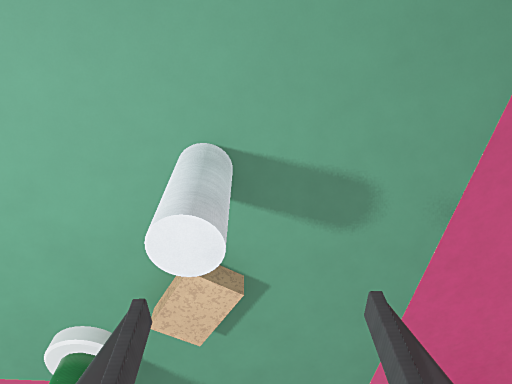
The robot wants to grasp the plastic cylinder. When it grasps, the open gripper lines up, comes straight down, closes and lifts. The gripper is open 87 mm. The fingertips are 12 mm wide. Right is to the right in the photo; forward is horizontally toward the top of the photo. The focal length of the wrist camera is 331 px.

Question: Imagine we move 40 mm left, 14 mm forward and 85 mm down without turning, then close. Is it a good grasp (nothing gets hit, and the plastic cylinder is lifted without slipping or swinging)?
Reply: No.
